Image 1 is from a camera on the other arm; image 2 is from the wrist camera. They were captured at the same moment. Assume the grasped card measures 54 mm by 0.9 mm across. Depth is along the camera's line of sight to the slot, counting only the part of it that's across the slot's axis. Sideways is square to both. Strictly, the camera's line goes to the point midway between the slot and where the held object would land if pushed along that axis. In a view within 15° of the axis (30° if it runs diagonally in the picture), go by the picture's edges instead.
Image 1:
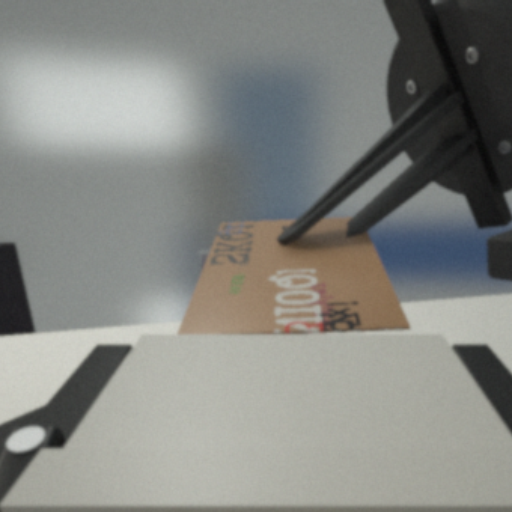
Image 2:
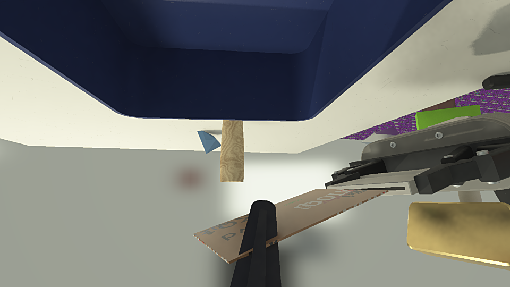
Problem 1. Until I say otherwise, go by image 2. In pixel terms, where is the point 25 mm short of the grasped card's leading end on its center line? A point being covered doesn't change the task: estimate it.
(314, 202)
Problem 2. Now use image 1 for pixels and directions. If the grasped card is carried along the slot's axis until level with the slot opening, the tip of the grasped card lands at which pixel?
(293, 358)
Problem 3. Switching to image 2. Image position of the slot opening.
(361, 190)
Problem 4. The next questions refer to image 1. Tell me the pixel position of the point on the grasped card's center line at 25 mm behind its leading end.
(292, 287)
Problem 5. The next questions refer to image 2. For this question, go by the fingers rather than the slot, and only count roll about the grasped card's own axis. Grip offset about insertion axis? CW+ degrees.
-30°
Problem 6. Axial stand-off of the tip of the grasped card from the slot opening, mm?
12.3 mm
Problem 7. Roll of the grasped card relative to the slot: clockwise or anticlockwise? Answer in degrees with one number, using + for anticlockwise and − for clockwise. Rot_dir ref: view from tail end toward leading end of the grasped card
-2
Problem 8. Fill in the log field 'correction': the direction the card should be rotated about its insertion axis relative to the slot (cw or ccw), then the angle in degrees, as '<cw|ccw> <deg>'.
ccw 2
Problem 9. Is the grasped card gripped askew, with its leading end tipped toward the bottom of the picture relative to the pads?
no
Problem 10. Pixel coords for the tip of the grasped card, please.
(346, 190)
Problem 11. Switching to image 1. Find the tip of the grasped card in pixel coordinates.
(293, 333)
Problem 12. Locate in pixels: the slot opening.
(292, 349)
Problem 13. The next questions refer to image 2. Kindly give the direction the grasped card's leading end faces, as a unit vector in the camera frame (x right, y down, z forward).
[0.87, -0.19, 0.46]
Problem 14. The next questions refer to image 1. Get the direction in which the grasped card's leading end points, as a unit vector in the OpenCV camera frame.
[0.01, 0.56, -0.83]
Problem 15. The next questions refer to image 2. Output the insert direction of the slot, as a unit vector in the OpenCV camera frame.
[0.88, -0.09, 0.46]
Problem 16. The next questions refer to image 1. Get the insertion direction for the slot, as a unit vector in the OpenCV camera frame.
[0.00, 0.48, -0.88]
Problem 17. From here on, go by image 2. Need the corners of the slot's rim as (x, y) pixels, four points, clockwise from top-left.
(329, 189), (403, 186), (404, 190), (330, 192)
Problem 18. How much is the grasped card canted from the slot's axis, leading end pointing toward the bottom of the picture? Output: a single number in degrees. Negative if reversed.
-5
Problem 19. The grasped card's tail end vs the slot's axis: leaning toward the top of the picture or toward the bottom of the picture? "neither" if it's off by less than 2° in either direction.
down
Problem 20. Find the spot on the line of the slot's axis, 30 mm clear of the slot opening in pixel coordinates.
(324, 199)
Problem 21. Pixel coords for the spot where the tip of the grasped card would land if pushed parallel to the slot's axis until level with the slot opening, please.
(360, 186)
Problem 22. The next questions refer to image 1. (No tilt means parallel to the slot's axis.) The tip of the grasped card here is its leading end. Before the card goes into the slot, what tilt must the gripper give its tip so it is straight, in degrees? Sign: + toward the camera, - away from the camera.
+5°
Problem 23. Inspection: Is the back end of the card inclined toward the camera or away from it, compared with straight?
The back end is inclined 5° toward the camera.
